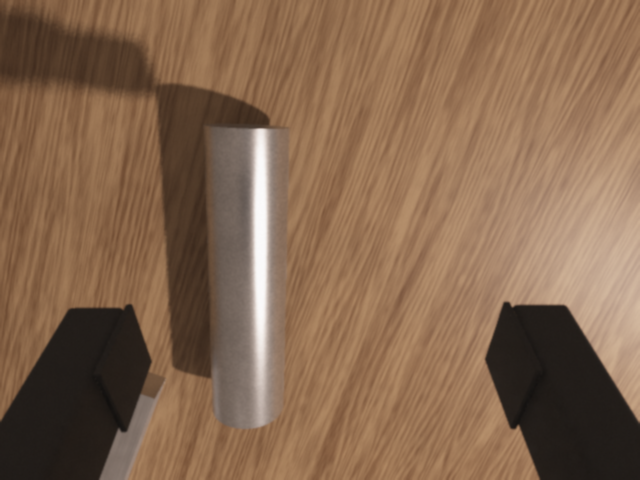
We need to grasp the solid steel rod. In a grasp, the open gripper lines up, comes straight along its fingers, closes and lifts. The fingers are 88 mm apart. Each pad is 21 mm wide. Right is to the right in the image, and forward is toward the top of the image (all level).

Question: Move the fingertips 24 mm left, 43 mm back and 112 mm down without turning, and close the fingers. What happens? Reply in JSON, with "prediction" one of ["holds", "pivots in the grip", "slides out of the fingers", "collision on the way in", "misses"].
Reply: {"prediction": "slides out of the fingers"}
